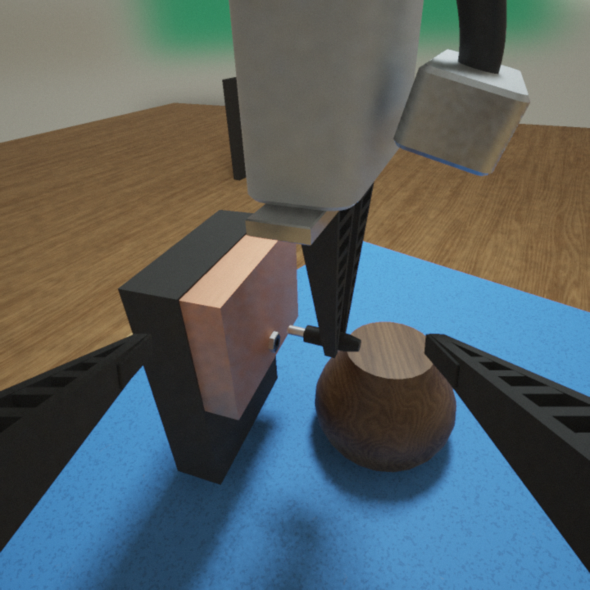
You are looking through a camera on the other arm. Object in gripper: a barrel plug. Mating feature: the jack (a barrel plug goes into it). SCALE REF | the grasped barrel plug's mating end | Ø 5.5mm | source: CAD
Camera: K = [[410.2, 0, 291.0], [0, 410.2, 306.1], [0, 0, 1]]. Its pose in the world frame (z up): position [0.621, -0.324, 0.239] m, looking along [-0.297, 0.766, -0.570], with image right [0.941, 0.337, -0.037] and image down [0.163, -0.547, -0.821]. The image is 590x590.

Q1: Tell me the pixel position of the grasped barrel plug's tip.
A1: (288, 329)
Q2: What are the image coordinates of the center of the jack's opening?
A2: (277, 342)
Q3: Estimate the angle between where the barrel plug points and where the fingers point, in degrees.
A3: 90°
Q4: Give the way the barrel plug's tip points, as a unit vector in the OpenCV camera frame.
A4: [-0.92, -0.19, 0.34]
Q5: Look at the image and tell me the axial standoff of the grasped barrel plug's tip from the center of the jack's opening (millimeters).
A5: 7.7 mm
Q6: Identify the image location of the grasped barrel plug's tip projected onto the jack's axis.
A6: (289, 345)
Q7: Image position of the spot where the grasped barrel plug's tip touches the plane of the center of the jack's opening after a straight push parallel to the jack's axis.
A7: (276, 327)
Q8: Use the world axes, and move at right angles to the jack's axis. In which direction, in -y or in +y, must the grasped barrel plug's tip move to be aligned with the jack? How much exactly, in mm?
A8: -y, 0.2 mm
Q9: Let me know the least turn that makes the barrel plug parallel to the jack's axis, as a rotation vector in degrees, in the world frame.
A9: [0, 0, 3]
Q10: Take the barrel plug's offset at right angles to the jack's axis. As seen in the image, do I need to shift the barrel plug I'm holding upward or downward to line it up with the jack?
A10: downward
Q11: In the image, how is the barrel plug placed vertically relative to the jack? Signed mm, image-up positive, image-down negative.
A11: +9.0 mm
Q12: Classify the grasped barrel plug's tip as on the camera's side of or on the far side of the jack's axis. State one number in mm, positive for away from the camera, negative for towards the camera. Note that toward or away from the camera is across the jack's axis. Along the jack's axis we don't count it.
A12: -7.6
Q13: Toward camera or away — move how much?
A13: 7.6 mm away from the camera.
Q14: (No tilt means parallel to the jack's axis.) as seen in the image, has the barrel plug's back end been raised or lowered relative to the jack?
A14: it's been lowered.
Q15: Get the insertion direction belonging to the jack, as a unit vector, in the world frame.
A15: [-1.00, 0.00, 0.00]
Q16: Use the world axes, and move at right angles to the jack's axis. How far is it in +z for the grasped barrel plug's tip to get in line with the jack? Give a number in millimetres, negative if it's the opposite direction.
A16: -11.8
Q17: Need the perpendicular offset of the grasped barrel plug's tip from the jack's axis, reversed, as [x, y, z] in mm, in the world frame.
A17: [0.0, -0.2, -11.8]
